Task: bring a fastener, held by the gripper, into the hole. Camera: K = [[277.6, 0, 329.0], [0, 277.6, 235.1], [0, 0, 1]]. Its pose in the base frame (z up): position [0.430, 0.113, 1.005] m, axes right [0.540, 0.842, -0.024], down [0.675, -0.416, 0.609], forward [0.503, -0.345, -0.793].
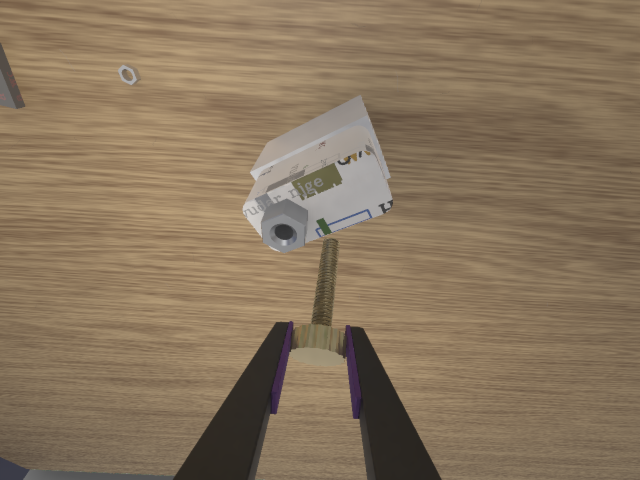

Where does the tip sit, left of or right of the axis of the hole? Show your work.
Tip at (331,242), hole at (283,234)
Gap along the axis ≈ 2.5 mm
Pushed straight in, it lands at (331,239)
Its miss has a component of 48.5 px right
Scale that way ≈ 2.21 px/mm
Offset = 48.5 / 2.21 = 21.9 mm
Final answer: Right
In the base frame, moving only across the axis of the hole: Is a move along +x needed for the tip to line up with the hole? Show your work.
Move right ≈ -22.0 mm, along [0.67, 0.75, 0.00]
Move farther from the camera ≈ 1.5 mm, along [0.75, -0.67, 0.00]
x: -22.0 × 0.67 + 1.5 × 0.75 = -13.6 mm
Final answer: No
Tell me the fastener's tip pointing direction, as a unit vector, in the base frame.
[-0.13, 0.18, -0.97]
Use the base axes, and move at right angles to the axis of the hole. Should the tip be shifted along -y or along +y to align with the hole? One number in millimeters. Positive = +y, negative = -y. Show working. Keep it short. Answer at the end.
Move right ≈ -22.0 mm, along [0.67, 0.75, 0.00]
Move farther from the camera ≈ 1.5 mm, along [0.75, -0.67, 0.00]
y: -22.0 × 0.75 + 1.5 × -0.67 = -17.5 mm
Final answer: -17.5
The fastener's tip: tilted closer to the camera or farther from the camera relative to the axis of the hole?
Closer
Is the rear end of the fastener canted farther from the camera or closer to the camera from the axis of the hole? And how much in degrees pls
13° farther
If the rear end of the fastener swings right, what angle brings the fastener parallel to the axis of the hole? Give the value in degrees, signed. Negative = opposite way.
+3
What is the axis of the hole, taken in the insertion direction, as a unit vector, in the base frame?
[0.00, 0.00, -1.00]
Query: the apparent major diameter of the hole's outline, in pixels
20
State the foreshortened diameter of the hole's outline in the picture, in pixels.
15
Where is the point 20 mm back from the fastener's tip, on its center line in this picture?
(326,280)
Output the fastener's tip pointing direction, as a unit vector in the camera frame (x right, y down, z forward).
[0.10, -0.76, 0.64]
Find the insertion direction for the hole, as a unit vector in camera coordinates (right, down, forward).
[0.02, -0.61, 0.79]
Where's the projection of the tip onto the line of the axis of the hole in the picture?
(282,238)
